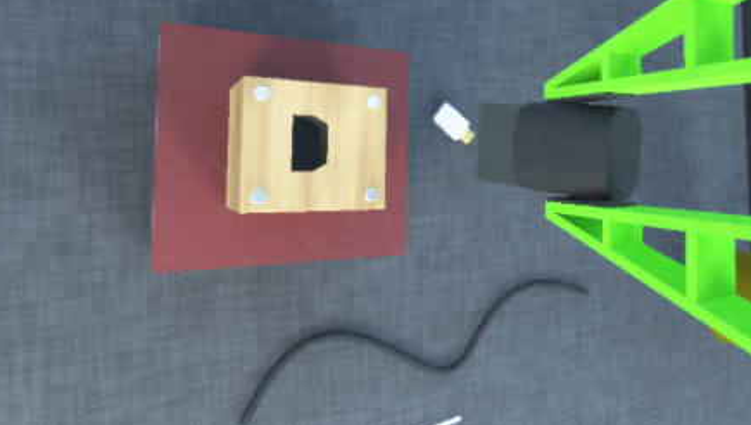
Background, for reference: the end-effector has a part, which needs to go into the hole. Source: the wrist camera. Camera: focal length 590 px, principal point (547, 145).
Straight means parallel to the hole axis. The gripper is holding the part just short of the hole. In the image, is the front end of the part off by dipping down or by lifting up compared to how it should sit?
up
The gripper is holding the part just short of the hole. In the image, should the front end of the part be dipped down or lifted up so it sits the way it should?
down
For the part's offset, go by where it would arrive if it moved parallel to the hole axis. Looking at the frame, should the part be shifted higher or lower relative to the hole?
Higher
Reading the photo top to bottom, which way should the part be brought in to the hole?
Toward the top
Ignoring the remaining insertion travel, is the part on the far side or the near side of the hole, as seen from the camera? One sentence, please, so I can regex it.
It is on the far side.
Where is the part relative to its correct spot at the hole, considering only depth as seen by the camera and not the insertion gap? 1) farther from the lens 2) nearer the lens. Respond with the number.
1
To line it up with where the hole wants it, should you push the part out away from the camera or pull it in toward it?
Pull in
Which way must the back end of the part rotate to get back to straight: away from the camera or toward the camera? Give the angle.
Toward the camera, 21°
